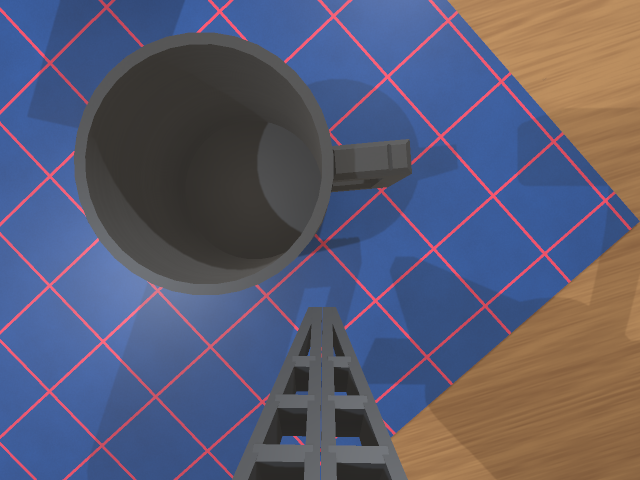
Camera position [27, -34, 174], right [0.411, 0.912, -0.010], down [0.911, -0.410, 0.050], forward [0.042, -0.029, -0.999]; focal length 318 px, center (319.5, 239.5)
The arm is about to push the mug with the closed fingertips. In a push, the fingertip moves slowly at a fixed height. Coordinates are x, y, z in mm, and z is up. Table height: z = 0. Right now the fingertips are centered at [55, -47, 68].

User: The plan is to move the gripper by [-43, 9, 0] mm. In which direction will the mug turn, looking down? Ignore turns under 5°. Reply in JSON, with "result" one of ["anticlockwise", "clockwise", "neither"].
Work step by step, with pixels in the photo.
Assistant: The push goes from [322, 314] to [293, 187].
In the photo, it goes mostly up.
The center of mass is at [253, 183]. Projected to the push's height, it's at [229, 169].
The push's line passes right of the center of mass.
Pushing up, right of the center of mass, turns it counterclockwise.
Answer: {"result": "anticlockwise"}
